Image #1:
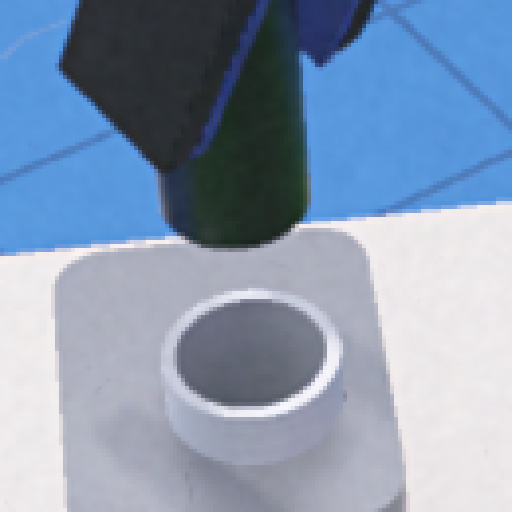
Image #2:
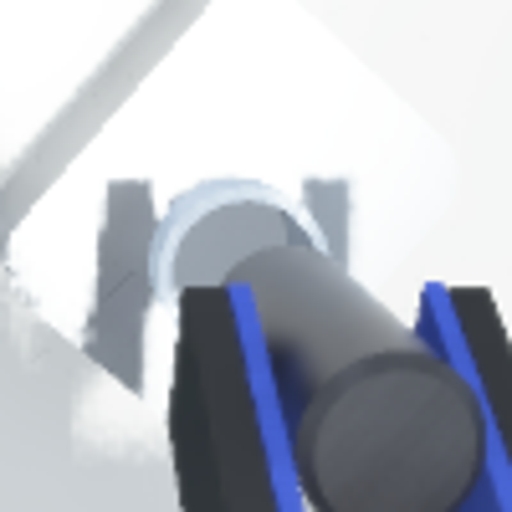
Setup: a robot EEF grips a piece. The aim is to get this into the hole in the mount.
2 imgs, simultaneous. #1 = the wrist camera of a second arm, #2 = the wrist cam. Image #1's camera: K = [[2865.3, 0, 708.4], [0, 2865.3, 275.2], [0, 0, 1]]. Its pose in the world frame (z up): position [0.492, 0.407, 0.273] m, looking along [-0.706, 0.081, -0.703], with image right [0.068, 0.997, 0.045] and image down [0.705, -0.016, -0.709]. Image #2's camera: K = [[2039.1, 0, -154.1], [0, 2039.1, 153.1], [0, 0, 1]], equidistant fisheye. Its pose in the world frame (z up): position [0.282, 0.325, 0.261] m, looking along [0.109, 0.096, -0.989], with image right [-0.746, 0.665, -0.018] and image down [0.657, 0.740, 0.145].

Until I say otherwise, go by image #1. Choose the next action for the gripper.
It's lined up and straight, so slide it straight in.
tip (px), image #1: (236, 207)
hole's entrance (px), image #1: (251, 352)
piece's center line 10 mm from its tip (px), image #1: (229, 132)
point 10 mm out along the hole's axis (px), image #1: (244, 285)
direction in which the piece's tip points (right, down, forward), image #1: [-0.04, 0.71, 0.70]
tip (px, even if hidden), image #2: (283, 319)
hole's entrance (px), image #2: (245, 275)
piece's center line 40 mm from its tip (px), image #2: (382, 435)
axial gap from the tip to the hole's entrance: 2.10 cm
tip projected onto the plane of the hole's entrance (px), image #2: (245, 274)
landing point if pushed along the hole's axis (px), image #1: (250, 352)
